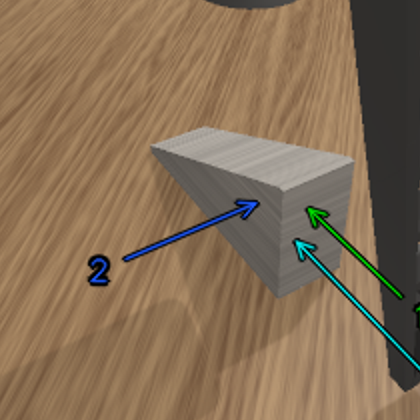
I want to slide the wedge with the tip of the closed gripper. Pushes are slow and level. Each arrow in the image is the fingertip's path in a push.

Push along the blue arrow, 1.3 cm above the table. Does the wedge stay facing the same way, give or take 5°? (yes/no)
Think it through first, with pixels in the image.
The push goes from (125, 259) to (255, 203).
In the image, it goes mostly right.
The center of mass is at (255, 192).
The push's line passes below the center of mass.
Pushing right, below the center of mass, turns it counterclockwise.
Answer: no
